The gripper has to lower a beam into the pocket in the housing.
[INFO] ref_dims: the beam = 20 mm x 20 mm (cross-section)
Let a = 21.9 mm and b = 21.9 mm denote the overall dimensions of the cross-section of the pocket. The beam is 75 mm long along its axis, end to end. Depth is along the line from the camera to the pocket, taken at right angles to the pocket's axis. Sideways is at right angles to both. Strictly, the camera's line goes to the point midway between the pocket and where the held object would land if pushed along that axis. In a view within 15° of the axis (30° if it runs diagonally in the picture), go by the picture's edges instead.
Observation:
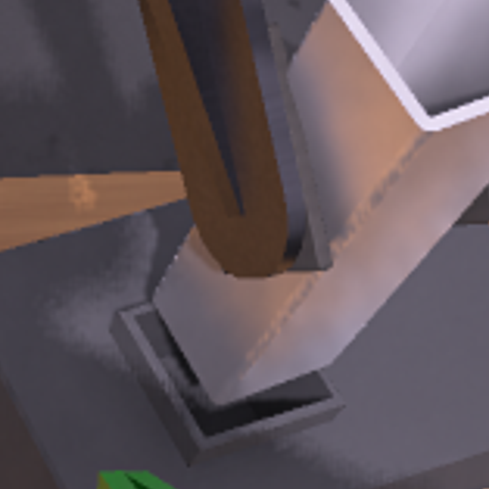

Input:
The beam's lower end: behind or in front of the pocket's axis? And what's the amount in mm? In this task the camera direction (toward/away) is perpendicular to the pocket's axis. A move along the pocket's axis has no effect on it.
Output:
behind, 2.0 mm

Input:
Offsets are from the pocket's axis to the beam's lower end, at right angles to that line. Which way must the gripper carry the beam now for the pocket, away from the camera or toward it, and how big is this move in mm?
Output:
Toward the camera, 2.0 mm.

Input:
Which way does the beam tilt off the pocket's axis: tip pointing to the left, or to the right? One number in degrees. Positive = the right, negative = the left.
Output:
0

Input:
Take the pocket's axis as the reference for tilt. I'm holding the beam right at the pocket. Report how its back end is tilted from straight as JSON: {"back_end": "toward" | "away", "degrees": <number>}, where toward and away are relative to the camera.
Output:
{"back_end": "toward", "degrees": 7}

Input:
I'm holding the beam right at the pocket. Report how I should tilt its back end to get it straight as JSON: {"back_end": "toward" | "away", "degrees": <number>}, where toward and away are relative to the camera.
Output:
{"back_end": "away", "degrees": 7}

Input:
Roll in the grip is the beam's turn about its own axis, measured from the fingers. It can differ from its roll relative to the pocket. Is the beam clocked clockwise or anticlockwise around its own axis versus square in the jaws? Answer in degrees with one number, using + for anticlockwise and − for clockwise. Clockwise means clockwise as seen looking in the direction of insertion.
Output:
3

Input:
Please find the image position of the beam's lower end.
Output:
[241, 327]

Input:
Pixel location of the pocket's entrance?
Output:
[232, 356]

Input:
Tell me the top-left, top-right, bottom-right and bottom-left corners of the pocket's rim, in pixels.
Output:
[132, 316], [258, 278], [334, 397], [205, 438]

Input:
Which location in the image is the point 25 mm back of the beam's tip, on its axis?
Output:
[298, 248]

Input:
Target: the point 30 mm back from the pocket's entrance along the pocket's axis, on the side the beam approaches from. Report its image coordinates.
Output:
[313, 246]

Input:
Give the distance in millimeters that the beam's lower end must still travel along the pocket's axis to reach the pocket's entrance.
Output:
4.5 mm

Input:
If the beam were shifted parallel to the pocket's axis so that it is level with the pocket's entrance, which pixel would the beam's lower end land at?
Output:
[230, 342]
